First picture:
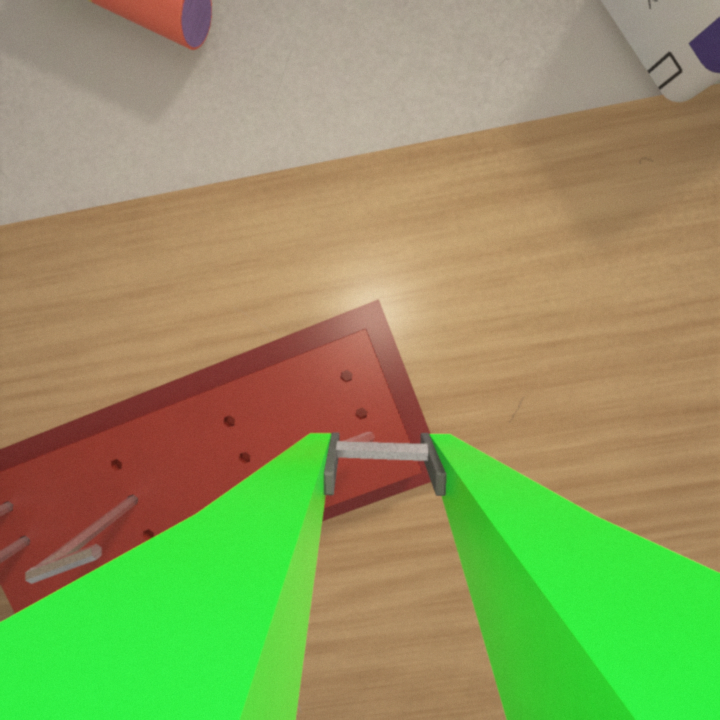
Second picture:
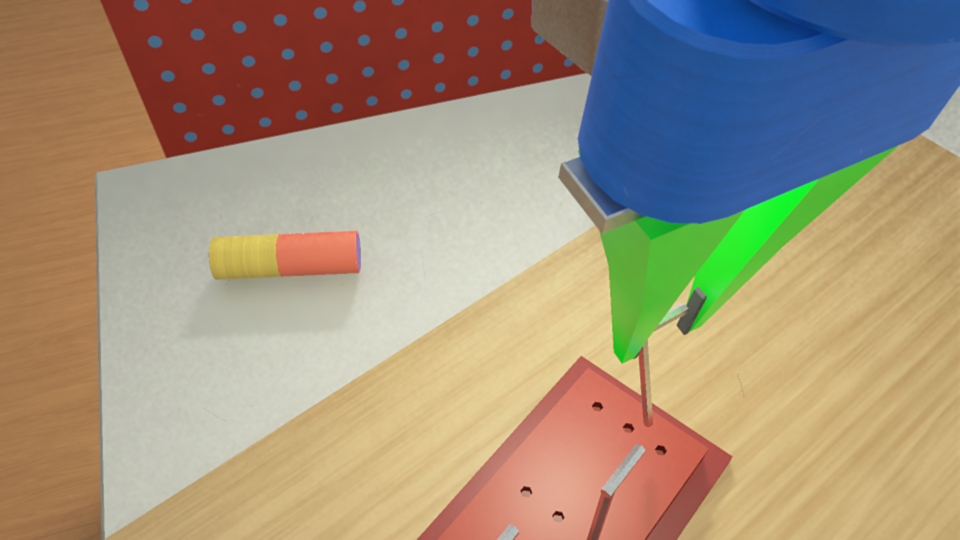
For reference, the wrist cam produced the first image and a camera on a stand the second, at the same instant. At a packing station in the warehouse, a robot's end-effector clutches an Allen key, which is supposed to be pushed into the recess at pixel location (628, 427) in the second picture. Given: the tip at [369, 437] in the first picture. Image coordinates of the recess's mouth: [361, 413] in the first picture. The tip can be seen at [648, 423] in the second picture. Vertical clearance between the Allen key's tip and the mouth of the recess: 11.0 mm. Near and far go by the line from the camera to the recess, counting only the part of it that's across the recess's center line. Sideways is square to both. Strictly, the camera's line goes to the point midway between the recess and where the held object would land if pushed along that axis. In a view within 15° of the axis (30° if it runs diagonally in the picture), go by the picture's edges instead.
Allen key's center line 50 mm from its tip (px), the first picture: [348, 448]
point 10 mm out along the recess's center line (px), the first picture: [360, 420]
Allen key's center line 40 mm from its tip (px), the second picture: [643, 356]
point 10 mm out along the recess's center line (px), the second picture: [632, 416]
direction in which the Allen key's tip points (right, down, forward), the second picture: [0.18, 0.73, 0.66]
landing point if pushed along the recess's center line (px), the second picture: [643, 436]
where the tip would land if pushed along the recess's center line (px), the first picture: [369, 429]
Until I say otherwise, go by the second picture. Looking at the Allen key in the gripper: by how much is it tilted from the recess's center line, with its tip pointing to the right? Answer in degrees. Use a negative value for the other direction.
14
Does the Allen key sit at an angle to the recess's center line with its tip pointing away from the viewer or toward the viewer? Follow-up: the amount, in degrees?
toward, 4°
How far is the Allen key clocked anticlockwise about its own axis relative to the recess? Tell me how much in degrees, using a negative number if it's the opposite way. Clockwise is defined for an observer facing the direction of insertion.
-22
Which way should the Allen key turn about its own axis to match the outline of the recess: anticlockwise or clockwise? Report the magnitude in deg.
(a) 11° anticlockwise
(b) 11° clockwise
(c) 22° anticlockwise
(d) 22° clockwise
c
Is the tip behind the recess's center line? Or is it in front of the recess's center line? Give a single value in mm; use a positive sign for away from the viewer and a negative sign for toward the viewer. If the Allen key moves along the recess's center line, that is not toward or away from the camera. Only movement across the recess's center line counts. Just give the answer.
-1.2
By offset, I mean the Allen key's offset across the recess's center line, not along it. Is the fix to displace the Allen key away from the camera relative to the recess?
Yes
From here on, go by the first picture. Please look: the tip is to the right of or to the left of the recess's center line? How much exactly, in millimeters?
right, 3.2 mm
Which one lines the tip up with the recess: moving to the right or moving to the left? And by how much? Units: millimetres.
left, 3.2 mm
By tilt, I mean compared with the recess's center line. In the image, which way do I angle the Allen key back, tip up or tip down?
Tip up
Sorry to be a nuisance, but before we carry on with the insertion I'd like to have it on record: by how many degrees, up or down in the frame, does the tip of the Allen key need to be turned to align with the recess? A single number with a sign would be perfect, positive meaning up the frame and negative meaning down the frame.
+13°
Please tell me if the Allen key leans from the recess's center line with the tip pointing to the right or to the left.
right
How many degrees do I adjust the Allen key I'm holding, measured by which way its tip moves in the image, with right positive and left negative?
-5°
